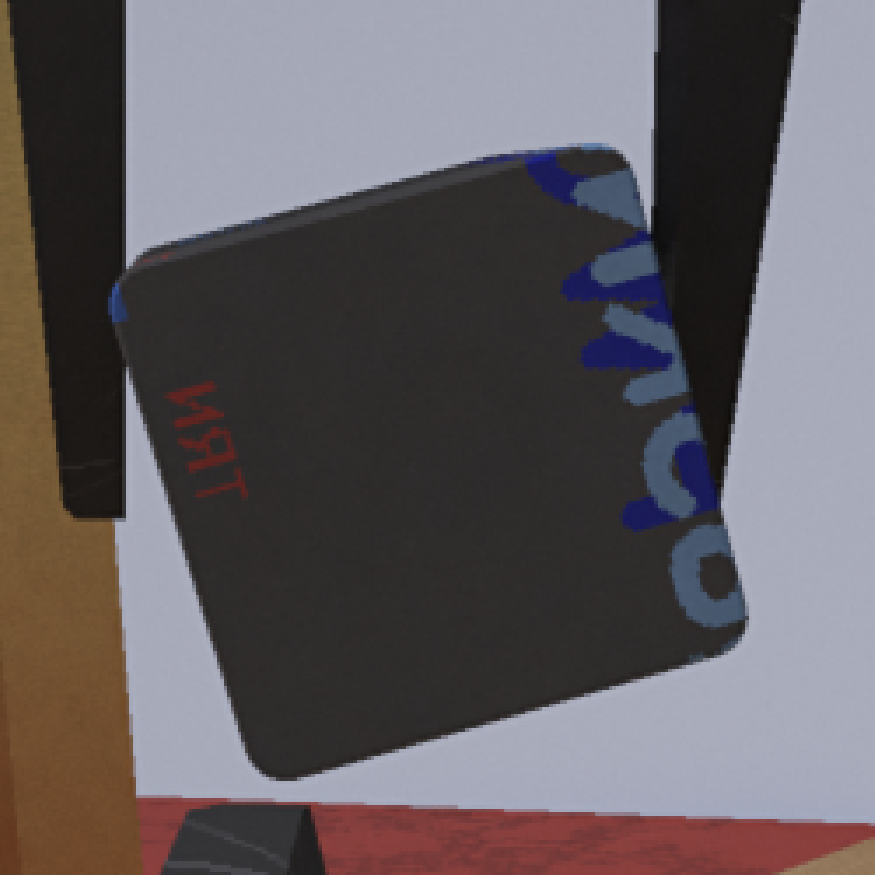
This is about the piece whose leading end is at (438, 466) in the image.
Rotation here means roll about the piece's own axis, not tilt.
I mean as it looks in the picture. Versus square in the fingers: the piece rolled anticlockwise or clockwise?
anticlockwise

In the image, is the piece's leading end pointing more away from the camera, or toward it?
toward

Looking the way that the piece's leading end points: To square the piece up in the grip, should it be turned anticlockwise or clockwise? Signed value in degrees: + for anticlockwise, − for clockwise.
17

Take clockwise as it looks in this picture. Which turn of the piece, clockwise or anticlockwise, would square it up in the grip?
clockwise

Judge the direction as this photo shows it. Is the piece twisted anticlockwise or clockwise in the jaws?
anticlockwise
